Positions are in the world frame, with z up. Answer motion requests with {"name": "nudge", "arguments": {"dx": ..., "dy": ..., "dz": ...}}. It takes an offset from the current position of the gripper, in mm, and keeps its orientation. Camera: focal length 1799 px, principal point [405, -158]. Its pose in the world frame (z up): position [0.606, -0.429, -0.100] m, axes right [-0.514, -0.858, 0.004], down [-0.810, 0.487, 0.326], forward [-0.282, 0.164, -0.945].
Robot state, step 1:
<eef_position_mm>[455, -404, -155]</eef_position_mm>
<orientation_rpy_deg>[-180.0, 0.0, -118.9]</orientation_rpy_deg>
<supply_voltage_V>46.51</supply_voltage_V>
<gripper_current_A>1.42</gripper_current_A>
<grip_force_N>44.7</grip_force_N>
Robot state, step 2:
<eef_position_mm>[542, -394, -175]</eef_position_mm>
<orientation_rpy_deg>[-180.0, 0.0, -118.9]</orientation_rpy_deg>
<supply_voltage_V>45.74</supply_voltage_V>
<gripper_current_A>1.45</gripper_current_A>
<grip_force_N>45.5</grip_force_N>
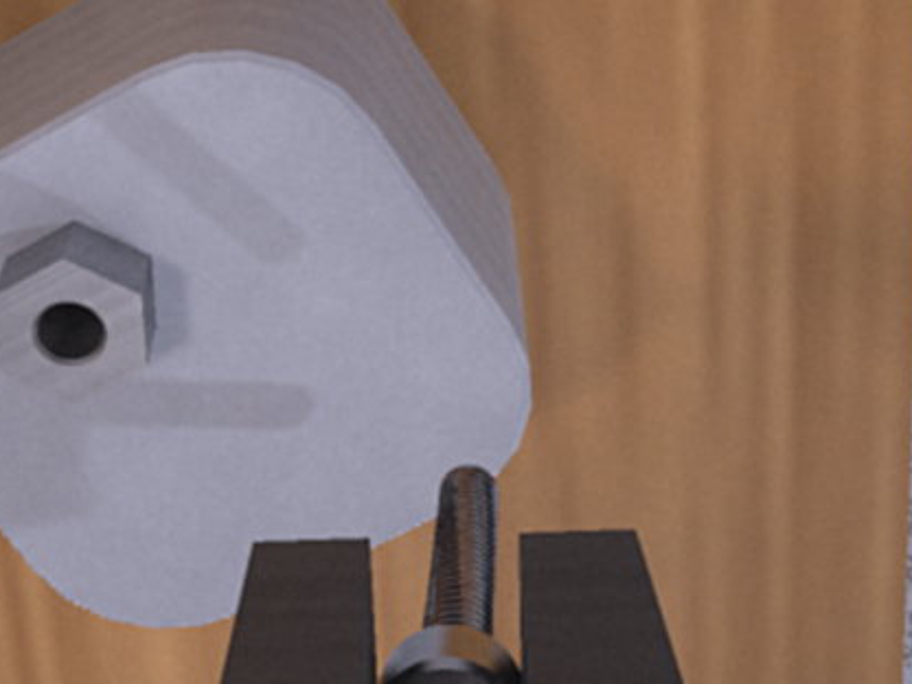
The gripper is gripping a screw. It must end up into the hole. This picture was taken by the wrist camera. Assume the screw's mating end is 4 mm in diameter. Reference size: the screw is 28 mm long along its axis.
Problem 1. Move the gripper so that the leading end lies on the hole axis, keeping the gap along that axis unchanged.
{"name": "nudge", "arguments": {"dx": 20, "dy": 20, "dz": 0}}
